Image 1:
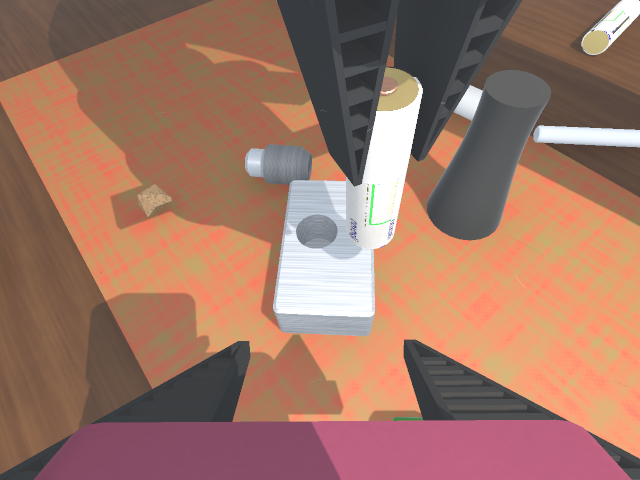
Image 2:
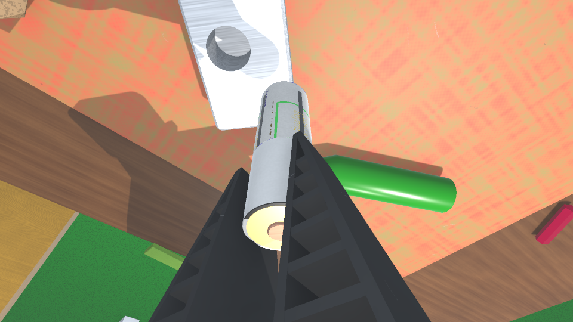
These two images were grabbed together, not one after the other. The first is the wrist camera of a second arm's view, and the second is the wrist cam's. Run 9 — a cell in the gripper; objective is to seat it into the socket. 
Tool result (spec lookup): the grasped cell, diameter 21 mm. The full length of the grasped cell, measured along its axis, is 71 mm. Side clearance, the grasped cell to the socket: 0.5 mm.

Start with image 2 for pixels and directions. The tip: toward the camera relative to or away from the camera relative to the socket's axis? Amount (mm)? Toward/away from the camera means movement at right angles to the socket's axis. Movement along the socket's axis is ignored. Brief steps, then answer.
Image 2: tip at x=284, y=102, socket at x=228, y=49
Image 1: tip at x=370, y=228, socket at x=316, y=231
Let g be the gap along the axis, d the offset away from image 2's camera, and s the offset to the right in image 2
s ≈ 30.5 mm
In image 2 it looks 8.1 mm out along the axis: 0.34 g + 0.9 d - 0.26 s = 8.1
In image 1 it looks -0.9 mm out along the axis: 0.58 g - 0.71 d - 0.39 s = -0.9
Solving: g = 27.9 mm, d = 7.3 mm
Answer: away, 7.3 mm
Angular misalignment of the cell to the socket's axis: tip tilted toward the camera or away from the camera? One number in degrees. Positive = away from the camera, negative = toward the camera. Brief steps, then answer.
Tip at x=284, y=102
50 mm back along its center line: x=282, y=178
If it were straight, that would be at x=284, y=174
The difference has a component of 4.4 px away from the camera
At about 2.43 px/mm, that's 4.4 / 2.43 = 1.8 mm
Its back end leans asin(1.8 / 50) = 2° that way, so its tip points toward the camera
Answer: -2
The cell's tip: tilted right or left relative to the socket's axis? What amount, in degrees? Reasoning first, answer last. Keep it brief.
Tip at x=284, y=102
50 mm back along its center line: x=282, y=178
If it were straight, that would be at x=284, y=174
The difference has a component of 0.5 px left
At about 3.09 px/mm, that's 0.5 / 3.09 = 0.2 mm
Its back end leans asin(0.2 / 50) = 0° that way
Answer: 0 deg
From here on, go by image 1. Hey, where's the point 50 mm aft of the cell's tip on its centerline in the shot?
x=378, y=142
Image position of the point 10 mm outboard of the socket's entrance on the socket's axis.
x=315, y=219
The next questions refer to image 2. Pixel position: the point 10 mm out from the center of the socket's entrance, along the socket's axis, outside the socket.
x=225, y=56
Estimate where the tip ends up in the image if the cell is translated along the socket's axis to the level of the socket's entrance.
x=284, y=78
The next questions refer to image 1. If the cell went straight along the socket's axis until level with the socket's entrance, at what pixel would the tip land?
x=366, y=261
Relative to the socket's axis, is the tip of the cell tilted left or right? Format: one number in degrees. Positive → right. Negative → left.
1
